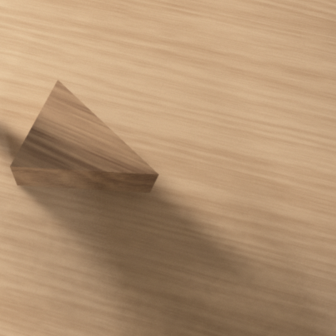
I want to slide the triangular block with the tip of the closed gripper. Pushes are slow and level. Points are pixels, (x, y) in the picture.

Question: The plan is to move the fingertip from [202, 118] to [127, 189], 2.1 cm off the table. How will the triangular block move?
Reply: It slides, and turns clockwise by about 25° (seen from above).
